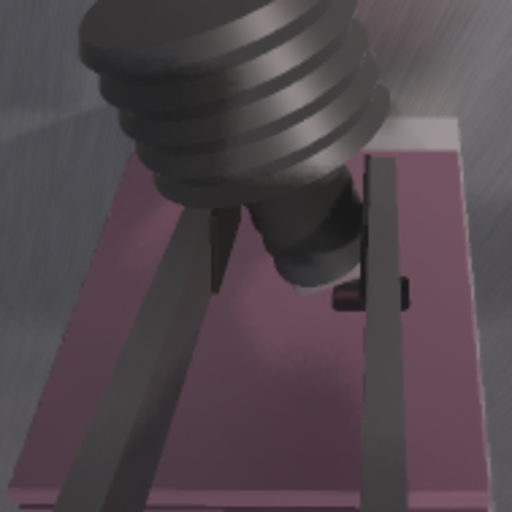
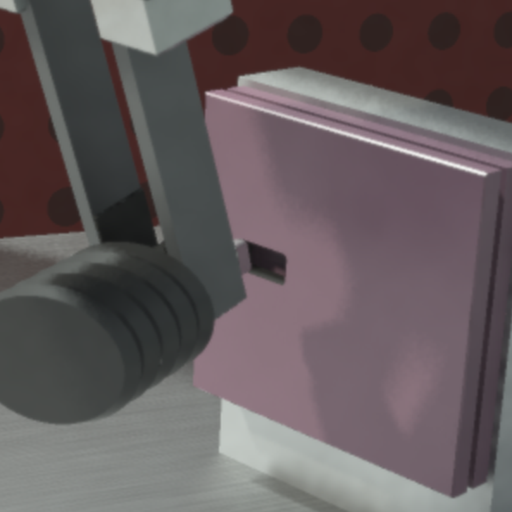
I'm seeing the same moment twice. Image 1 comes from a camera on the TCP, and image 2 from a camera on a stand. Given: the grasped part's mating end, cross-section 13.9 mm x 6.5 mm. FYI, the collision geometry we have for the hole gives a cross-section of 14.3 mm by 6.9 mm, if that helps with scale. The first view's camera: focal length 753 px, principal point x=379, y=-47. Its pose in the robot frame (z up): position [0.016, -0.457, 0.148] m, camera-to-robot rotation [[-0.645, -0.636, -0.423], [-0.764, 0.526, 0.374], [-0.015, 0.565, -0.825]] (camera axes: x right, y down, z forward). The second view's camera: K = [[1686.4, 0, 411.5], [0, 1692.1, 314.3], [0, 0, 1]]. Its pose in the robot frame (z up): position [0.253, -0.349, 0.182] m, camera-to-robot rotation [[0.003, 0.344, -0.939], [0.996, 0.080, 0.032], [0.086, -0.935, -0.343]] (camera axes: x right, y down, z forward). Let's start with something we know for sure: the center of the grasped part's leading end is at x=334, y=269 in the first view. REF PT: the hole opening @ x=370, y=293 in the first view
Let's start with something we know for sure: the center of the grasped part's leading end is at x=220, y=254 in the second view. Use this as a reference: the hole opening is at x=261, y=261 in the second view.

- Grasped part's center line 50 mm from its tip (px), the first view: x=225, y=31
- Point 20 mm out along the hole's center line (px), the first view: x=367, y=226
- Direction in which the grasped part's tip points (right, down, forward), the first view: [0.26, 0.83, 0.49]
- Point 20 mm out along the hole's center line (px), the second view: x=191, y=281
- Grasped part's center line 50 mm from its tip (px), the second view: x=70, y=344
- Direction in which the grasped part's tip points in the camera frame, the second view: [0.42, -0.34, 0.84]
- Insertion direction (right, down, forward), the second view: [0.62, -0.22, 0.75]
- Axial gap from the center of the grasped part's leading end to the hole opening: 17.7 mm
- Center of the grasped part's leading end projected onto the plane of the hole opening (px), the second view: x=281, y=238
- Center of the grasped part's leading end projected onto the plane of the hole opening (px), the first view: x=340, y=327
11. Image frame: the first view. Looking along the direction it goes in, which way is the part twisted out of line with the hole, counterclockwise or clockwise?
It's twisted 11.8° counterclockwise out of line.
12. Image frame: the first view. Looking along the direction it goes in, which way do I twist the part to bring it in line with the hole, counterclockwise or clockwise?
Twist it 11.8° clockwise.
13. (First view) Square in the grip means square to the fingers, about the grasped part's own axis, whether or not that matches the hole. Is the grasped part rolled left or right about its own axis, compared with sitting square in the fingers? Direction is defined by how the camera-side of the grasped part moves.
Right
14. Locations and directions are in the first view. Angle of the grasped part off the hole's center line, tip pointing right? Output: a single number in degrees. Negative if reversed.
+13.4
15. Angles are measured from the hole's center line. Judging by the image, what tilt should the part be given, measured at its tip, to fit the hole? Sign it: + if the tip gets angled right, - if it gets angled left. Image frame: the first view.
-13.4°
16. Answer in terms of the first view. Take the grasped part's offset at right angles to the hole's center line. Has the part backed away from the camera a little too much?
No
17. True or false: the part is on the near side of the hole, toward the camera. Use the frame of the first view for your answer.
True
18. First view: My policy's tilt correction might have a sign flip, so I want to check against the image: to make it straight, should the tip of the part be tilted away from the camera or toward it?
The tip should be tilted away from the camera.
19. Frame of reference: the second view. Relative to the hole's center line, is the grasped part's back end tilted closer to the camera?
Yes
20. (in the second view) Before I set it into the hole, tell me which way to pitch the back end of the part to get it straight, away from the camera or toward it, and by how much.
Away from the camera by 10.9°
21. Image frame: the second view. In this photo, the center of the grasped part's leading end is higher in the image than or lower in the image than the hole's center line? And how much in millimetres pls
Higher, 3.5 mm
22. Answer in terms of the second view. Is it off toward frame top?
Yes
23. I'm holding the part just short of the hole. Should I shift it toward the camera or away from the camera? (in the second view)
I should shift it away from the camera.
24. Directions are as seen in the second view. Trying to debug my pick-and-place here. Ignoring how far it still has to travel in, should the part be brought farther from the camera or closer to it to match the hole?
Farther
